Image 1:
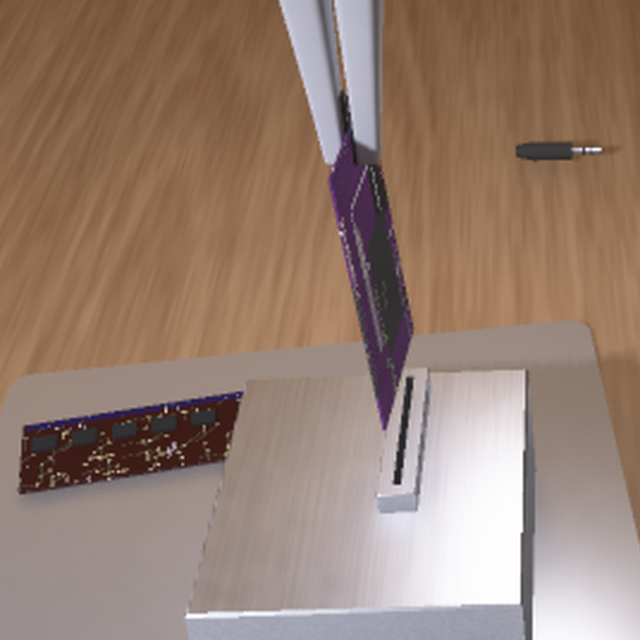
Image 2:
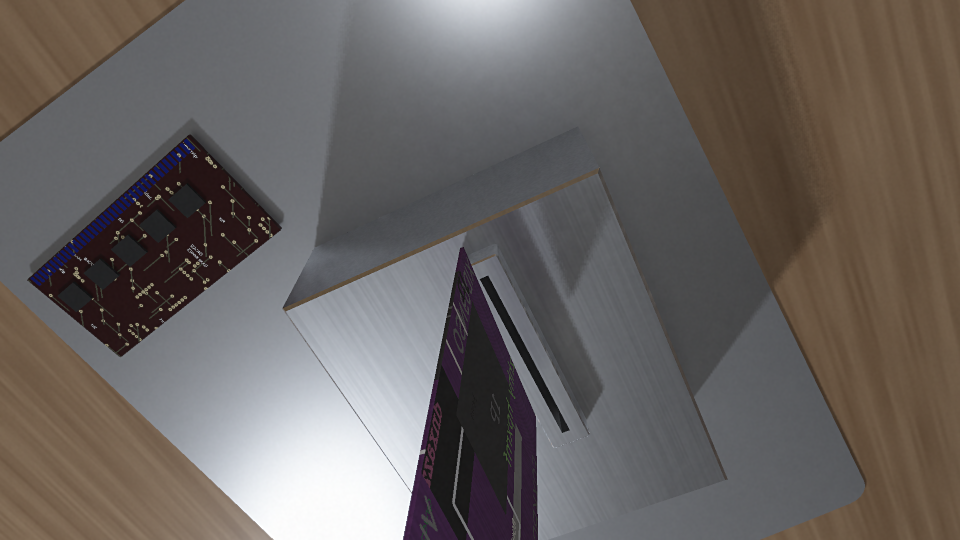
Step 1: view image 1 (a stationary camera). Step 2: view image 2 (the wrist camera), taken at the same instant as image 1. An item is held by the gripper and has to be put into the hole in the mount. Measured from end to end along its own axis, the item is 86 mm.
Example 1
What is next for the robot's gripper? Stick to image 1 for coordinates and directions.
Swing the item's tail end 4° right, pivoting on its tip. Roll it 5° counterclockwise, as seen from its tail end. Move the item 14.4 mm toward the camera. Then slide it straight in.
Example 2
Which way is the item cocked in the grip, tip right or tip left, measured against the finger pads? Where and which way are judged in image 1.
right
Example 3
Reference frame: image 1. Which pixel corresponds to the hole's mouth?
(403,428)
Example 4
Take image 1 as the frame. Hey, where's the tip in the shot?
(399,378)
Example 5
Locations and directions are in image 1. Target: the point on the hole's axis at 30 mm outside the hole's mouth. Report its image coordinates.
(393,347)
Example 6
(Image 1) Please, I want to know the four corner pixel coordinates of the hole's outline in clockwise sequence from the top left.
(406,376), (414,375), (400,484), (392,485)
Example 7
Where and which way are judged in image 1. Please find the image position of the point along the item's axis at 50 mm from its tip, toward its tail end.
(370,241)
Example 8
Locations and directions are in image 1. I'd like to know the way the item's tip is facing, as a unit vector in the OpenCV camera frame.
[0.12, 0.81, 0.57]
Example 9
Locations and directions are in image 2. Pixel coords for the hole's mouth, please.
(527,359)
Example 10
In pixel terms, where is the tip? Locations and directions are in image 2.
(500,337)
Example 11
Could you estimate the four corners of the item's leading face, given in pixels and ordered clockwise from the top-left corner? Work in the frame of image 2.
(462,252), (465,251), (534,412), (531,413)
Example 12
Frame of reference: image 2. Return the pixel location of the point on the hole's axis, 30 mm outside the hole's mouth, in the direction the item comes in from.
(535,430)
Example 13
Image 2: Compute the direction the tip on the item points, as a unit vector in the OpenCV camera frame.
[0.06, -0.48, 0.88]
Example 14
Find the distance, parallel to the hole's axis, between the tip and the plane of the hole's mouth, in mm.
8.5 mm
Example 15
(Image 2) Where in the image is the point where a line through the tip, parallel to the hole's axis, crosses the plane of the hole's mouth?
(499,320)
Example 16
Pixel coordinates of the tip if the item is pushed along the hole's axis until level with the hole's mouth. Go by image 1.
(401,400)
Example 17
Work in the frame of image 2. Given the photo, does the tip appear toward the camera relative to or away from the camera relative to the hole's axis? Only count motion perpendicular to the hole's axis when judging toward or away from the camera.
toward
